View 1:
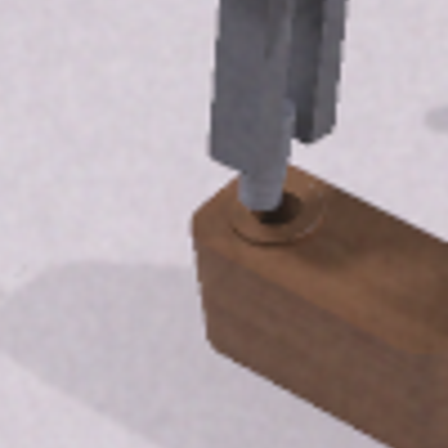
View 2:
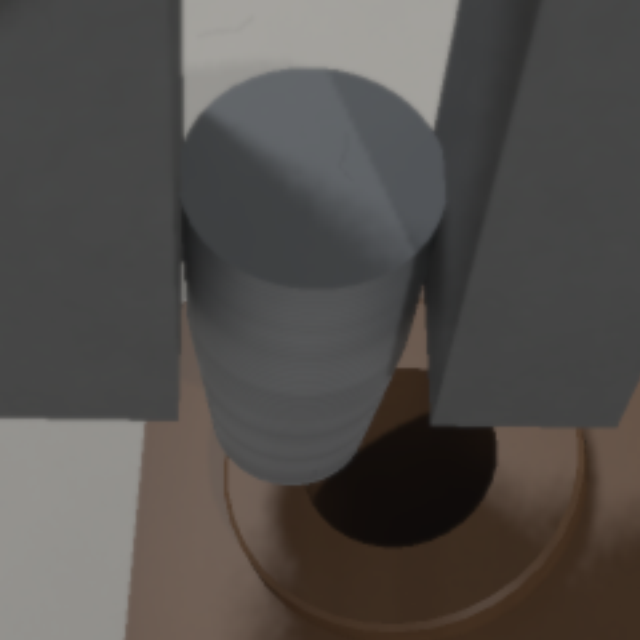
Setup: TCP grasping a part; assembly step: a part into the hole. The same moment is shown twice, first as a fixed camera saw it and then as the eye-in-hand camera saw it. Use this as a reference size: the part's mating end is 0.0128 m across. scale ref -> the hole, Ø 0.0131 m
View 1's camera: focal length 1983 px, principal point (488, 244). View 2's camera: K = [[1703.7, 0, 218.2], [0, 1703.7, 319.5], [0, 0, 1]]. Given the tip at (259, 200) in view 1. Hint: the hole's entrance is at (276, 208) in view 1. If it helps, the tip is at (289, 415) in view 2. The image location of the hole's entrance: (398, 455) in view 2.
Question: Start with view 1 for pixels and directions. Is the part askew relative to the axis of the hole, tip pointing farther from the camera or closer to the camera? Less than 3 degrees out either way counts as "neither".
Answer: Closer

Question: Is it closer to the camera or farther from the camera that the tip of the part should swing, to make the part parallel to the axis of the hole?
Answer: Farther

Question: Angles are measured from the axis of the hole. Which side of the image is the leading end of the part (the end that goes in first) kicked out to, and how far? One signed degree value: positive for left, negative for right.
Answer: 10°

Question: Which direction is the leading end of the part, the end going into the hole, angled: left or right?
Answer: left

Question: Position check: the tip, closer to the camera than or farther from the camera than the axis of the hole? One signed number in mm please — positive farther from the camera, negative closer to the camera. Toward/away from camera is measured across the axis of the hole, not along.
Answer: -4.2
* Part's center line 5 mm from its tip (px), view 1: (261, 183)
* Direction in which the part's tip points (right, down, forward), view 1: [-0.13, 0.85, 0.51]
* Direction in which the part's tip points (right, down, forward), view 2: [-0.01, 0.50, 0.86]
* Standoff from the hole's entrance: 7.0 mm
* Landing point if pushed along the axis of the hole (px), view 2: (311, 461)
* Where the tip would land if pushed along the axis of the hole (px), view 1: (262, 221)
